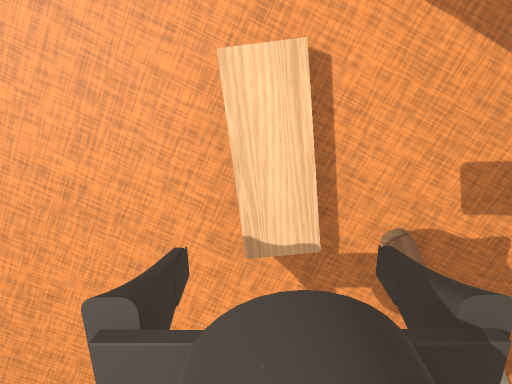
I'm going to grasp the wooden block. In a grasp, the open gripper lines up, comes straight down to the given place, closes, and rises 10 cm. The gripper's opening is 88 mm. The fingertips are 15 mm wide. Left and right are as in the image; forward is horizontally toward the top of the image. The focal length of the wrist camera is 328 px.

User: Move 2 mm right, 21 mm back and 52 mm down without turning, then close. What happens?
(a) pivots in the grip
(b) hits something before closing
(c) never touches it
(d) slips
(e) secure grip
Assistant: e

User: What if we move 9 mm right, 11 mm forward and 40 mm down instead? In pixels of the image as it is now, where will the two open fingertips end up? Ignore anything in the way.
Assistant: [216, 209] and [370, 207]
